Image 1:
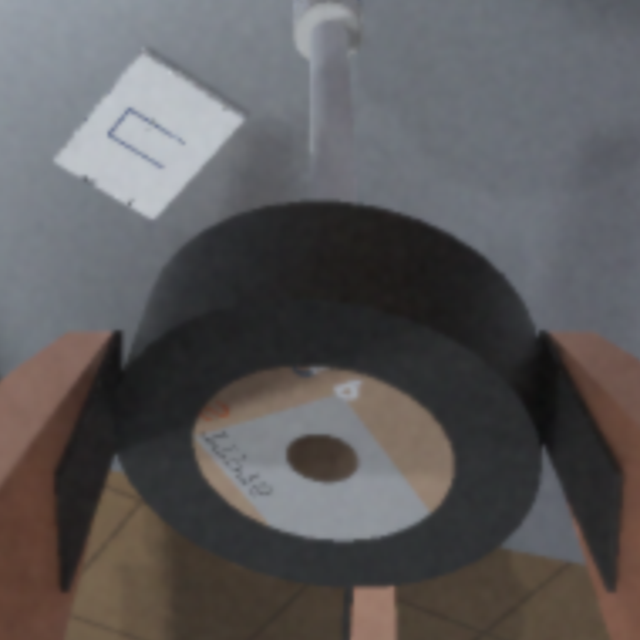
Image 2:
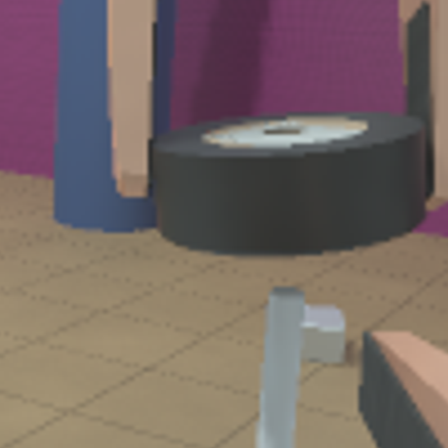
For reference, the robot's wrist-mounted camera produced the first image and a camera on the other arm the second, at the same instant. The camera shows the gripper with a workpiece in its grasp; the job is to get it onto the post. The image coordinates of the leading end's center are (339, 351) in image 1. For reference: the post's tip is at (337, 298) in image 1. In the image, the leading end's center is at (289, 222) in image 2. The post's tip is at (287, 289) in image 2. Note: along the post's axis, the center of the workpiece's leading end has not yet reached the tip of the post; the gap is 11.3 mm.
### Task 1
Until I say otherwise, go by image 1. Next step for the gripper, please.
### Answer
Swing the workpiece's rear end 8° right, pivoting on its leading end. Shift the workpiece 2.0 mm away from the camera. Then guide it straight on.
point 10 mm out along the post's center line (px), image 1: (339, 356)
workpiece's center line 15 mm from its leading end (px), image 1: (322, 454)
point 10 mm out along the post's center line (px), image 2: (291, 232)
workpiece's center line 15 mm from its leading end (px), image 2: (284, 135)
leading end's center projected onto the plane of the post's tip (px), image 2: (284, 286)
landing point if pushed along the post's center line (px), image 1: (337, 286)
